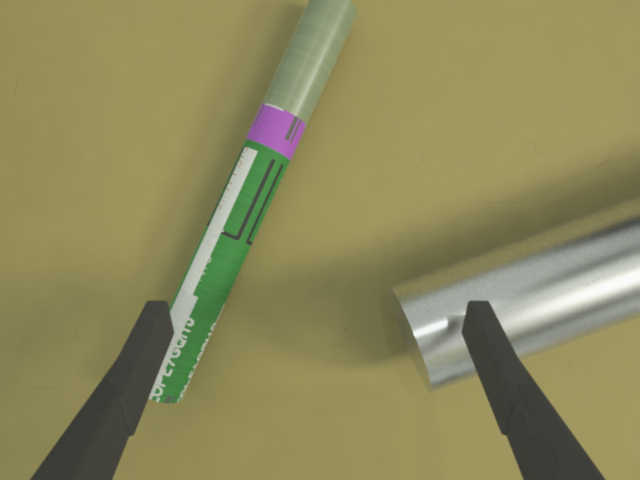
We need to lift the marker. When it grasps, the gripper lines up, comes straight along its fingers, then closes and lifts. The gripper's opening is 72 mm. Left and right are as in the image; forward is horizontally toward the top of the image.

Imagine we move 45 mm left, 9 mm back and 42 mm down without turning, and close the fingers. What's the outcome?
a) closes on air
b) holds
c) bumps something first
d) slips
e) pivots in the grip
b

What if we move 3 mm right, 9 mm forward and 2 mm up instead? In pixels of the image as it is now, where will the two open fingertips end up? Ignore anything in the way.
(180, 281) and (479, 281)

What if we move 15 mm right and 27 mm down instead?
(248, 300) and (483, 300)

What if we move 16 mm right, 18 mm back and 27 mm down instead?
(253, 358) and (487, 358)

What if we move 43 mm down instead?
(212, 293) and (423, 293)

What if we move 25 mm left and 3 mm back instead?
(70, 330) and (363, 329)

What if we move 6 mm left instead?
(146, 316) and (438, 316)

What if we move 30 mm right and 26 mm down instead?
(299, 300) and (535, 300)

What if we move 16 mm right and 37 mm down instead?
(258, 295) and (476, 295)
